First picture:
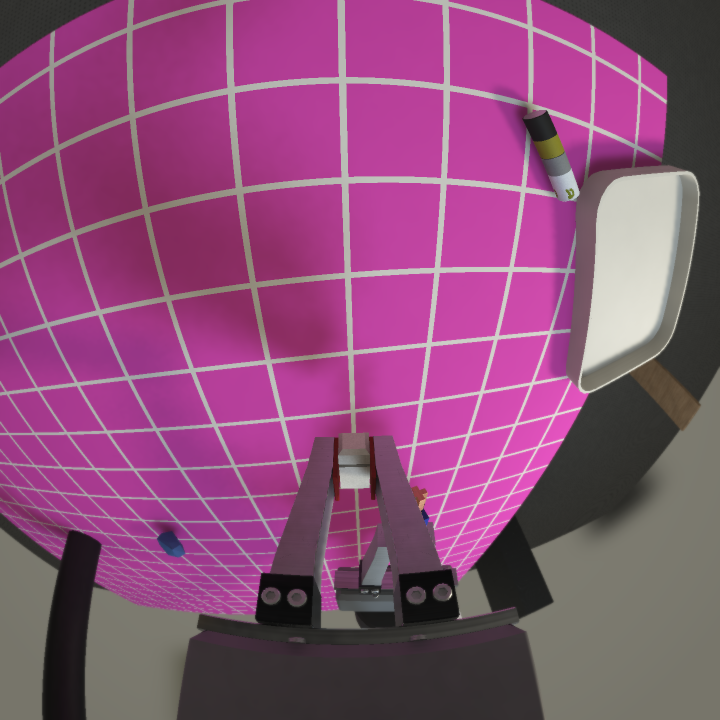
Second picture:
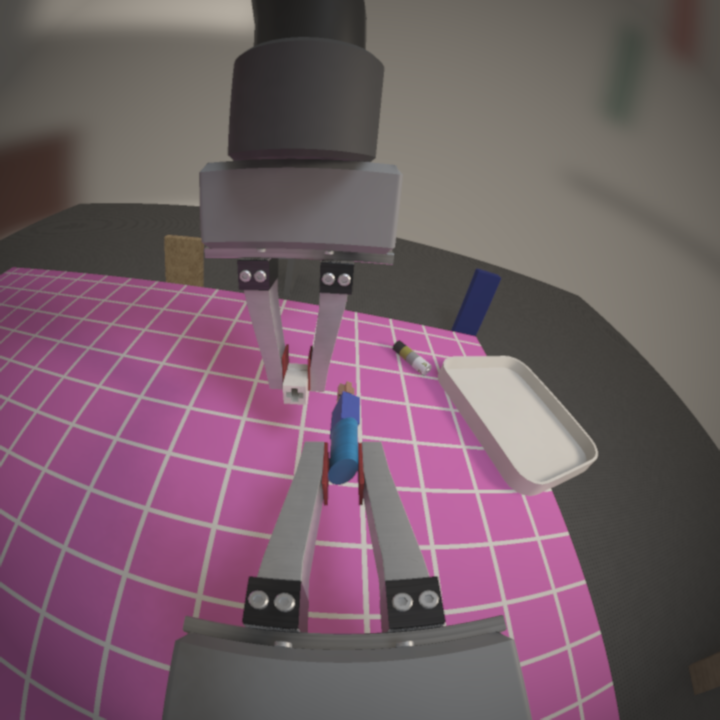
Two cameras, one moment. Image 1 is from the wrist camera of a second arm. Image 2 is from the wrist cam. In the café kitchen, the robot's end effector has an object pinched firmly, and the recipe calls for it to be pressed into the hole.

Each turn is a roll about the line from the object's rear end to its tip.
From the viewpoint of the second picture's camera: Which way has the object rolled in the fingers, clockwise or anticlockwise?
Clockwise
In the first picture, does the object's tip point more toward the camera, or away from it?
Toward
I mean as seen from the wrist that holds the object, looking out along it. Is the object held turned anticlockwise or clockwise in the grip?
Clockwise
